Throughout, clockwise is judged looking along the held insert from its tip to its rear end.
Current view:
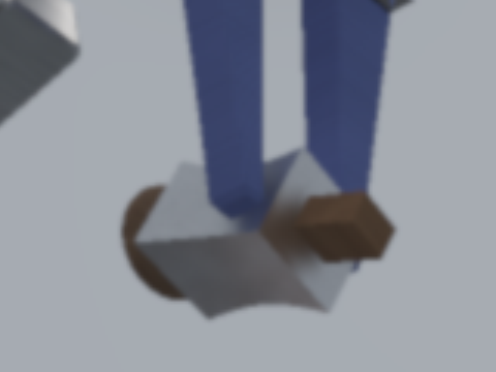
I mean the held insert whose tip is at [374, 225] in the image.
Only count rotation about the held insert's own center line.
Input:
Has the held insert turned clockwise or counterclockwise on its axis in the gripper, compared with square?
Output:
clockwise
